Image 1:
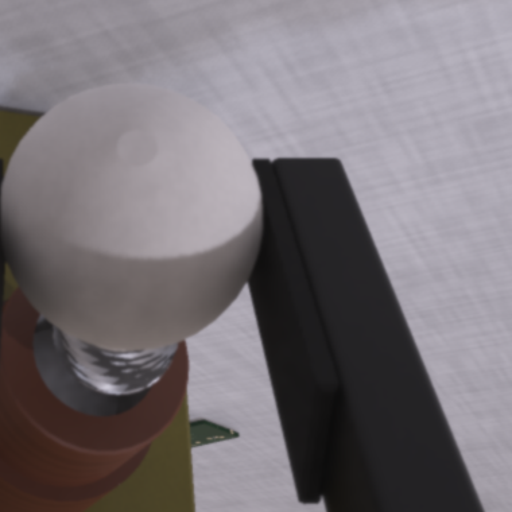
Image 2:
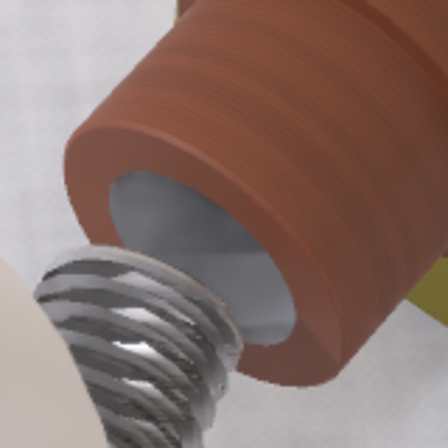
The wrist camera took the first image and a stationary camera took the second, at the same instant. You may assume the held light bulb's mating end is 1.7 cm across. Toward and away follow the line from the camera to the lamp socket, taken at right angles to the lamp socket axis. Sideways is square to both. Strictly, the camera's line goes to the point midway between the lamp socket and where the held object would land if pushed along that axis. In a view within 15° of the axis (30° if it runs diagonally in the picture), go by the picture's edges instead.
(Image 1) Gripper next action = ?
Tilt the held light bulb's back end 16 deg right, pivoting on its leading end. Shift the held light bulb 0.8 mm left. Then guide it straight in.
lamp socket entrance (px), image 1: (96,349)
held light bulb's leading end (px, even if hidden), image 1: (115,335)
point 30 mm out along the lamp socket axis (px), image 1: (174,263)
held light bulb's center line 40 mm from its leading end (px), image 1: (132,192)
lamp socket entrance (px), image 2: (201,258)
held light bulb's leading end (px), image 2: (145,305)
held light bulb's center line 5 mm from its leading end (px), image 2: (122,358)
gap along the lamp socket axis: 6.0 mm
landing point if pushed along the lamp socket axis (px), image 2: (193,253)
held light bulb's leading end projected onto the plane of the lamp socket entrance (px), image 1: (101,350)
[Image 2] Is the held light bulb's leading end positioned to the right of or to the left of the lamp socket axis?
left
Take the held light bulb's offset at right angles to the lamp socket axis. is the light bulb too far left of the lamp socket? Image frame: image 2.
yes
